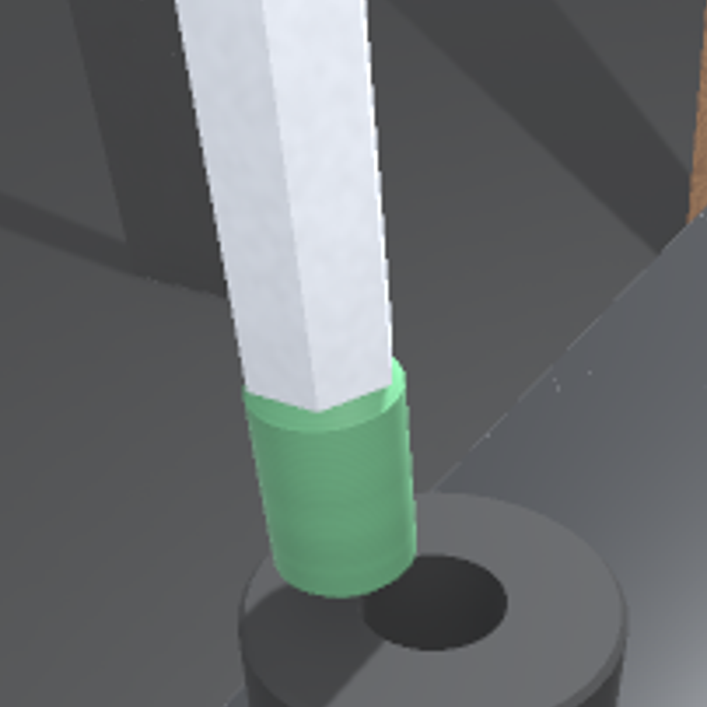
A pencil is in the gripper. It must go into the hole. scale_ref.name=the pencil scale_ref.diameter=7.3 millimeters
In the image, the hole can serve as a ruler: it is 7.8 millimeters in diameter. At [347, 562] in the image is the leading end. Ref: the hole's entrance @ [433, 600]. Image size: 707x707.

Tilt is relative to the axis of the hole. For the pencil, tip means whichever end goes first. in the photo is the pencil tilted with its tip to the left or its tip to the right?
right
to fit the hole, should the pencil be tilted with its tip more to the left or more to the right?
left
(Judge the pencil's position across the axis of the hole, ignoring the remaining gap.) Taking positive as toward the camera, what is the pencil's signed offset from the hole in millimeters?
-0.9 mm
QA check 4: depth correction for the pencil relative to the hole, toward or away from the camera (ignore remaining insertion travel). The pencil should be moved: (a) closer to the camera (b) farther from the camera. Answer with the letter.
a
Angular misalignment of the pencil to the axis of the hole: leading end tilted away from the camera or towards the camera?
Away
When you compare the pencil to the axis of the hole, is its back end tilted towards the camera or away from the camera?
Towards
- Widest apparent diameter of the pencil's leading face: 103 px
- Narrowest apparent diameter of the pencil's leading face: 67 px
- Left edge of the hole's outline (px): [358, 602]
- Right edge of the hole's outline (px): [507, 598]
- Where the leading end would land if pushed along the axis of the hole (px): [348, 591]
